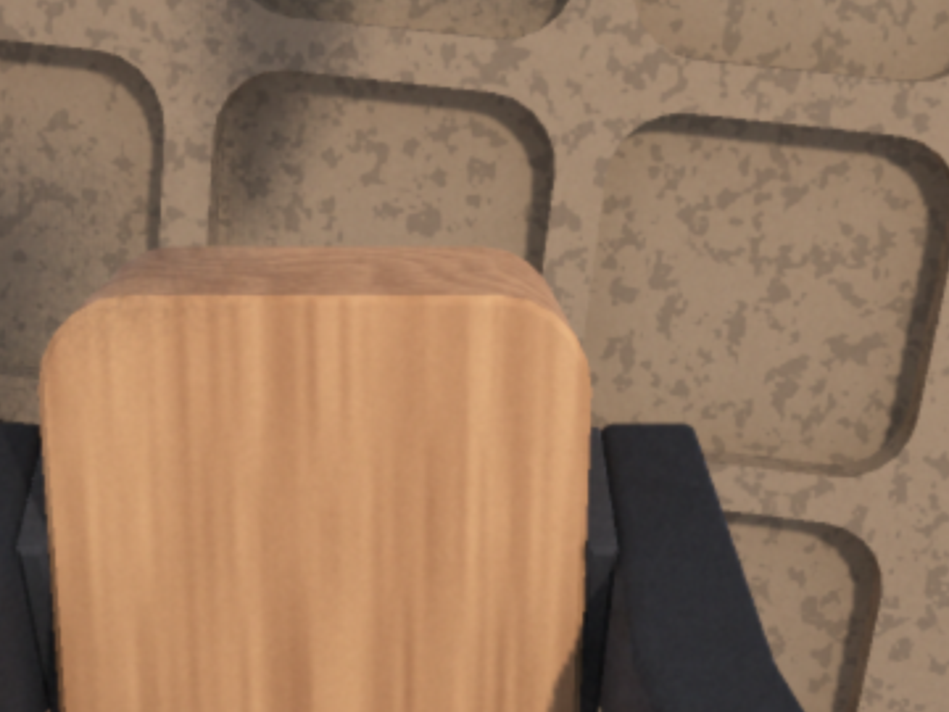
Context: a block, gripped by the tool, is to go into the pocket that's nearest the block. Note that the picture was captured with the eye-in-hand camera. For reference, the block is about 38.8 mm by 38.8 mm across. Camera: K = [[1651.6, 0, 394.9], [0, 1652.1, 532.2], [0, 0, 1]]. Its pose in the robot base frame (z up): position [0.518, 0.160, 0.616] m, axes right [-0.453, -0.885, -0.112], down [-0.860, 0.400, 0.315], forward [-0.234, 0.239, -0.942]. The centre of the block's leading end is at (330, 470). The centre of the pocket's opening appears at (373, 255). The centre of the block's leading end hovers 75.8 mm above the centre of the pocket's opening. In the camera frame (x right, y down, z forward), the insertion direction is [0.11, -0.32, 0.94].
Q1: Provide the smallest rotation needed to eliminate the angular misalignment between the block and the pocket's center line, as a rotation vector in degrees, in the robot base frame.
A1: [-6, 2, 0]
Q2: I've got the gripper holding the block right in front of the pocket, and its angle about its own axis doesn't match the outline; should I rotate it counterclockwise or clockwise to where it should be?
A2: Rotate it 6° clockwise.
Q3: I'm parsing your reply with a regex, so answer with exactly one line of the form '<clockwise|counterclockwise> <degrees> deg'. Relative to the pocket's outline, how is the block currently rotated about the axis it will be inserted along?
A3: counterclockwise 6 deg
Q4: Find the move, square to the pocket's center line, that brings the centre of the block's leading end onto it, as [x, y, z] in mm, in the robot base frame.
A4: [8.5, 2.1, 0.0]
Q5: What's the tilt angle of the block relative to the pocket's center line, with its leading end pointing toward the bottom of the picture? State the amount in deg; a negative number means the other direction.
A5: 1
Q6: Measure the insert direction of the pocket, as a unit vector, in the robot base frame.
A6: [0.00, 0.00, -1.00]
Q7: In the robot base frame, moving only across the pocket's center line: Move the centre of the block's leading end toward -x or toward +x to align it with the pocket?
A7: +x
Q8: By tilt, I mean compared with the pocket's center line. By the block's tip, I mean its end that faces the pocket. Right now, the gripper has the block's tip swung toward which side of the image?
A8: Left
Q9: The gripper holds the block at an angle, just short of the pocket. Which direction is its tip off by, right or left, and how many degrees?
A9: Left, 6 degrees
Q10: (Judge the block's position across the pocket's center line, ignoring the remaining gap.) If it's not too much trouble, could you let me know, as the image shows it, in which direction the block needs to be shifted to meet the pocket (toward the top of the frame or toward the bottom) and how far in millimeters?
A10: Toward the top of the frame, 6.6 mm
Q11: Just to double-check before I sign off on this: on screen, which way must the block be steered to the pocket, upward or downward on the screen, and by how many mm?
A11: Upward, 6.6 mm
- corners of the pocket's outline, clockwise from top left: (217, 62), (564, 99), (521, 439), (197, 399)
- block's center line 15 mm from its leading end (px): (323, 522)
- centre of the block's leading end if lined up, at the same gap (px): (263, 394)
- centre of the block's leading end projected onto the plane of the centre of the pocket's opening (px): (417, 307)
